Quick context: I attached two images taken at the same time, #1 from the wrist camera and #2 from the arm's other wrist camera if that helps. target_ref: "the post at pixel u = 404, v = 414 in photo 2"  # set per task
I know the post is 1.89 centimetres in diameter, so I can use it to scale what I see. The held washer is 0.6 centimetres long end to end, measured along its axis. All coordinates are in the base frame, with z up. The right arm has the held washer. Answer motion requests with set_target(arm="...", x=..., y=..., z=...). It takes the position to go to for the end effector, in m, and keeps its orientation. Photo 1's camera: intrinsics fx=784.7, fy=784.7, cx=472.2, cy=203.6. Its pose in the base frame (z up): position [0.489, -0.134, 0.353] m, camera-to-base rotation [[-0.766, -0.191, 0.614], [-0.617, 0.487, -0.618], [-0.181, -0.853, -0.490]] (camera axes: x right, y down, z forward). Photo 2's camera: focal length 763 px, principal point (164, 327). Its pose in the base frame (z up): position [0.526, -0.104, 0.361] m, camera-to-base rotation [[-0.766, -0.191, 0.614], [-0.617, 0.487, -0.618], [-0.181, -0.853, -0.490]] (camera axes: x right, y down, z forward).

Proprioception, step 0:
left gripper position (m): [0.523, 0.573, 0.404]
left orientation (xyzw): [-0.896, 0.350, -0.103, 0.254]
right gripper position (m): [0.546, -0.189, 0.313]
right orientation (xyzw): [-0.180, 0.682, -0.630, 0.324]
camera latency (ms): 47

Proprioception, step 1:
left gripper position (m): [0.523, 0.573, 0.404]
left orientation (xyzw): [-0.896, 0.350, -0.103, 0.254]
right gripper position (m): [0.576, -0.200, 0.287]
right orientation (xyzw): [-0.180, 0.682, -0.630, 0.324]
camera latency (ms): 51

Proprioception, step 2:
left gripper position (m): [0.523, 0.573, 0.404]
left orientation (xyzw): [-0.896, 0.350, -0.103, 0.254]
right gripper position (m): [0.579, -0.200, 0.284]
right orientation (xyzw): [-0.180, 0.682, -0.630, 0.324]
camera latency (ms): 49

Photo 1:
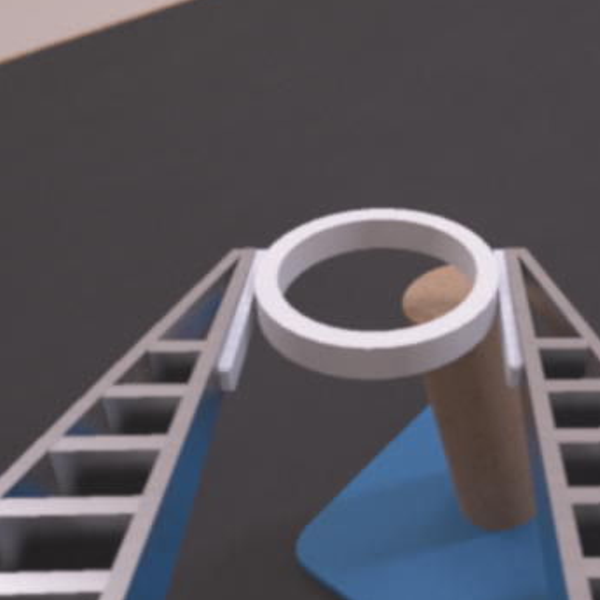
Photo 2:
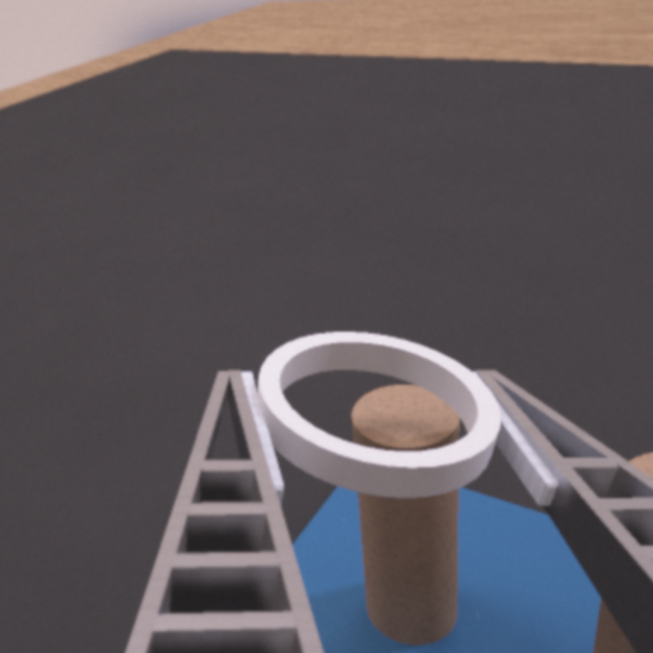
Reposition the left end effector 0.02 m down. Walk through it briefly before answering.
Now at [0.523, 0.573, 0.404]
Move by [0.000, 0.000, -0.020]
x: 0.523 + 0.000 = 0.523
y: 0.573 + 0.000 = 0.573
z: 0.404 - 0.020 = 0.384
=> set_target(arm="left", x=0.523, y=0.573, z=0.384)

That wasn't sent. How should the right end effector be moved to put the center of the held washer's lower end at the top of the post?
set_target(arm="right", x=0.581, y=-0.218, z=0.272)
